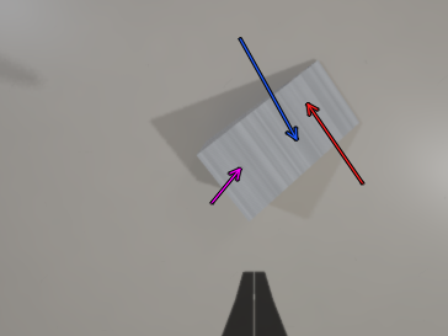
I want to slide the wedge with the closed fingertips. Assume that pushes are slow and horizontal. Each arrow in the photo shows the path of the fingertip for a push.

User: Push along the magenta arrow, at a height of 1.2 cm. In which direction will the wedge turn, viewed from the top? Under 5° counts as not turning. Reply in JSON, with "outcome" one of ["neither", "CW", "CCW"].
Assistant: {"outcome": "neither"}
